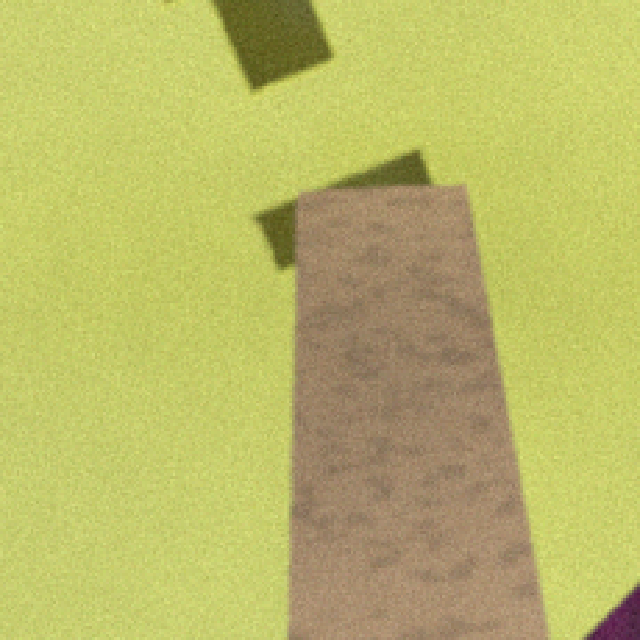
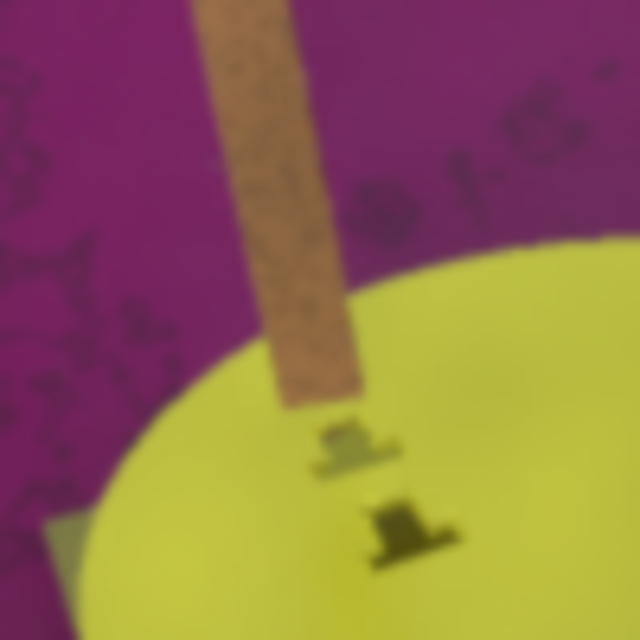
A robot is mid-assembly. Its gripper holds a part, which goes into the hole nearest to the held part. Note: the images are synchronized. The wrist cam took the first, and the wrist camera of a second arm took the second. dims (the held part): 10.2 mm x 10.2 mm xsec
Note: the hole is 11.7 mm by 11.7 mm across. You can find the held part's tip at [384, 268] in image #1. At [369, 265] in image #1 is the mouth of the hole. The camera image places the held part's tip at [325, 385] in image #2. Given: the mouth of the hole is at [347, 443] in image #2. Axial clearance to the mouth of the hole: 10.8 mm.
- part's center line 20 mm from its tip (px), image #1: [393, 390]
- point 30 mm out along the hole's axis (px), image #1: [350, 383]
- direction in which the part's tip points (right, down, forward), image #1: [0.01, -0.43, 0.90]
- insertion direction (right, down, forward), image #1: [0.07, -0.31, 0.95]
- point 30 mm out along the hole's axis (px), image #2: [314, 240]
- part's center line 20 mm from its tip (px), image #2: [293, 237]
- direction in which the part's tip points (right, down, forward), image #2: [0.19, 0.94, 0.27]
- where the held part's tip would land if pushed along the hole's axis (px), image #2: [336, 454]
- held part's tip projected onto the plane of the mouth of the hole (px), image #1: [389, 232]
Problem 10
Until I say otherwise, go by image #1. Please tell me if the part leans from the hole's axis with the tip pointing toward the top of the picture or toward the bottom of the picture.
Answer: up
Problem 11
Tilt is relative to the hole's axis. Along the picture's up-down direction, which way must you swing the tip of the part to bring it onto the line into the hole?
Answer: Downward
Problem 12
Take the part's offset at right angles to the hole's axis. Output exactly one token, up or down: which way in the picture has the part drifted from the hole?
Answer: up
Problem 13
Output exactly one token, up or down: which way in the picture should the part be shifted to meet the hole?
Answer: down
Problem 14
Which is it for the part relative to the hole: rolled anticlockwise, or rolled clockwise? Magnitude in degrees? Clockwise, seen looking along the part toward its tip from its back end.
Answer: 20° clockwise
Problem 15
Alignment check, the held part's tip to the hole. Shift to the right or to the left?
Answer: left
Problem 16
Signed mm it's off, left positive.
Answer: -1 mm
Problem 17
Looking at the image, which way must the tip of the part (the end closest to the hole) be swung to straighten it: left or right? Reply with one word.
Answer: right
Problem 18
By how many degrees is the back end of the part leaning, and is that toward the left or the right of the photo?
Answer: 3°, toward the right.
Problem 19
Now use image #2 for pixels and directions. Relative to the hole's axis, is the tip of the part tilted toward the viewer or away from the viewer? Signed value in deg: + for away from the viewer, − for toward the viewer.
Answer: -7
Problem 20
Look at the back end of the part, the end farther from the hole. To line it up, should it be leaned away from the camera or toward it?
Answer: Toward it
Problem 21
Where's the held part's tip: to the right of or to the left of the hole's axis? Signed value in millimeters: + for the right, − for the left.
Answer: -2
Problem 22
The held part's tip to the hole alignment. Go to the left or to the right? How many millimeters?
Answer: 2 mm right
